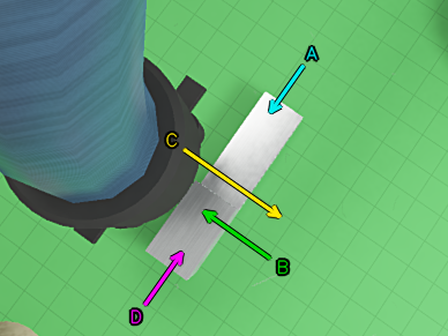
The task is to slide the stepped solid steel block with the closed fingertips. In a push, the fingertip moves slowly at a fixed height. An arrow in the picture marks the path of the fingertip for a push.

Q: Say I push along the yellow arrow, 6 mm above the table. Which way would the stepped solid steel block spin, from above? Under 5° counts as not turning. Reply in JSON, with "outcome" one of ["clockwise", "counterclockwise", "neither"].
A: {"outcome": "clockwise"}
